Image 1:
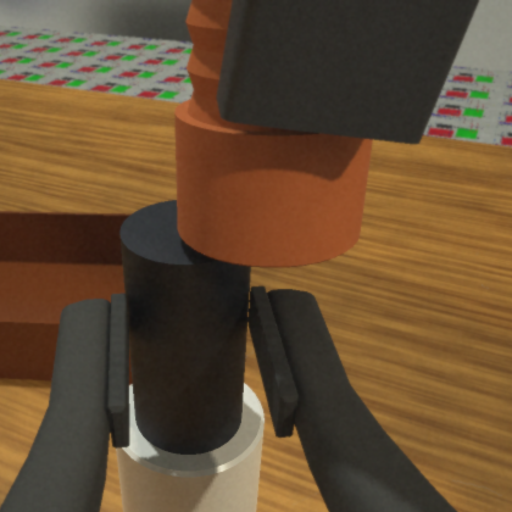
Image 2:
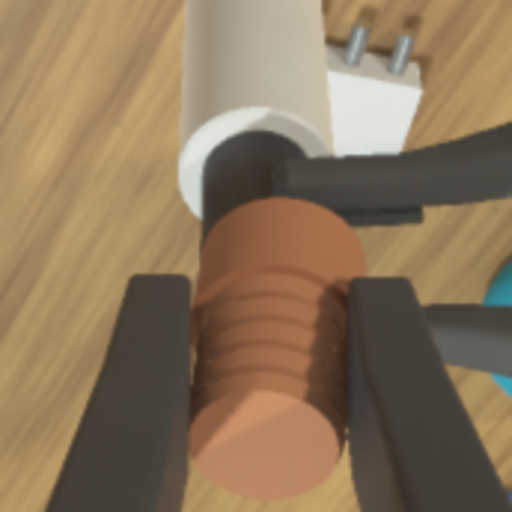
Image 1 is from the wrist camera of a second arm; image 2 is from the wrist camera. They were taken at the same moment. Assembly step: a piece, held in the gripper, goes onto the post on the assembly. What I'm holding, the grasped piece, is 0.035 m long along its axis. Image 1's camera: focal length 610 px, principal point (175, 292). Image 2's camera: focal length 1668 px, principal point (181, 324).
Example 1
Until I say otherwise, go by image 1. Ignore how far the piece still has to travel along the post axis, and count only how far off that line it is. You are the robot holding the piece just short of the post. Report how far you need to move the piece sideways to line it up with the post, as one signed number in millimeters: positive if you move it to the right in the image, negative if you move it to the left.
-10.0 mm
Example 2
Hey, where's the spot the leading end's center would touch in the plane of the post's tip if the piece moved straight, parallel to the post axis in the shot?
(266, 238)
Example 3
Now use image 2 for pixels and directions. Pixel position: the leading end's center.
(283, 264)
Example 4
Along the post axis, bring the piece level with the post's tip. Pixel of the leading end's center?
(283, 257)
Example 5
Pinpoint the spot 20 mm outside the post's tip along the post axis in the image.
(262, 413)
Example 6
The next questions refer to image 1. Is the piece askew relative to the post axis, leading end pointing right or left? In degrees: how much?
Right, 1°
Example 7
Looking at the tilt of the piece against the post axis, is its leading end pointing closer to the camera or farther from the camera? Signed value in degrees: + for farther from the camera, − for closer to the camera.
-5
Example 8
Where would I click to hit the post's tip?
(186, 229)
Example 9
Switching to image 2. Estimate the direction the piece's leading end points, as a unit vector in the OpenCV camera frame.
[0.12, -0.64, 0.76]
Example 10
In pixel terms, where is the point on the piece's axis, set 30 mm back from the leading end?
(266, 418)
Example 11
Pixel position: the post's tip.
(260, 314)
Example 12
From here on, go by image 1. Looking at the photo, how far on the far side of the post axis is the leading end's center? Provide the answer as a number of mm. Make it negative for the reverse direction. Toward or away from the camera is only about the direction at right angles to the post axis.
-1.8
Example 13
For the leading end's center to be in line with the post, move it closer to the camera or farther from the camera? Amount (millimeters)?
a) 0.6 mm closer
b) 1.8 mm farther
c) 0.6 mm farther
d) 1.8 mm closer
b
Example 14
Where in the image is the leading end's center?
(267, 227)
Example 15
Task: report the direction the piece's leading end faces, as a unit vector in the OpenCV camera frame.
[0.03, 0.87, 0.49]
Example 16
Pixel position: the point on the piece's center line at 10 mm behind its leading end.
(271, 147)
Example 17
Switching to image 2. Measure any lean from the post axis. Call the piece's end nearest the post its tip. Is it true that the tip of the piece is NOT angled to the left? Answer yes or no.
yes
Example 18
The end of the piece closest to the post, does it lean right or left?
It leans right.
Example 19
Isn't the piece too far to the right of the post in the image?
Yes
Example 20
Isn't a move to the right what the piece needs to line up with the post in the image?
No
